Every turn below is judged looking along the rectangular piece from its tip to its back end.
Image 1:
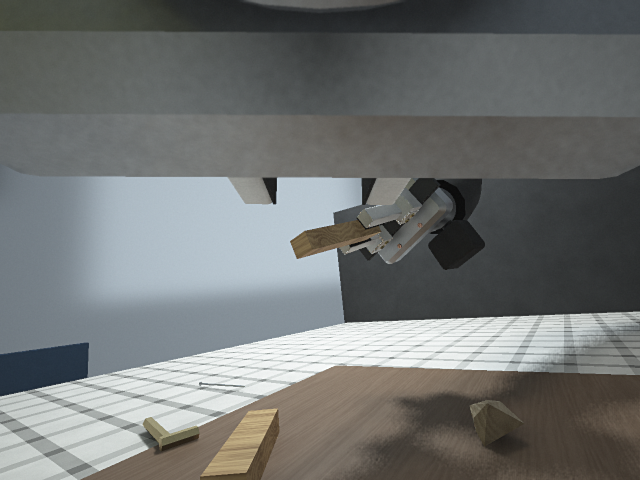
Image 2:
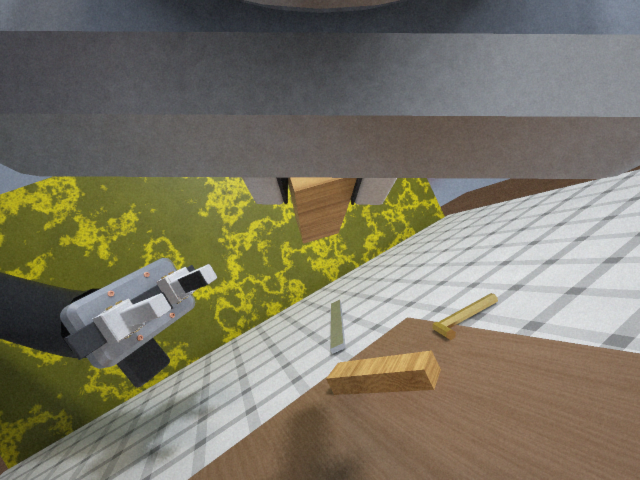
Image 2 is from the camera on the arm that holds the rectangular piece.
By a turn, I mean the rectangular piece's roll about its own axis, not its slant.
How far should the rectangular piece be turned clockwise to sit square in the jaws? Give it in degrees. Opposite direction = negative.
-17.1

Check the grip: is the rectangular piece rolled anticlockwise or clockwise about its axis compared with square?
Clockwise

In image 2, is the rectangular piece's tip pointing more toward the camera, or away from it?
Away
